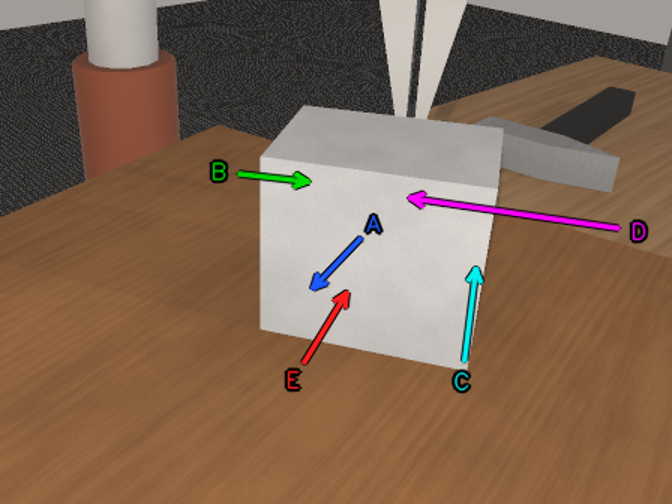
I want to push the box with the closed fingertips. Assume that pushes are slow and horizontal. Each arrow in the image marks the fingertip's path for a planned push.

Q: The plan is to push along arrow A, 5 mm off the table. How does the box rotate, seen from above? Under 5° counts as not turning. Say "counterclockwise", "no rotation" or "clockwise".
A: counterclockwise
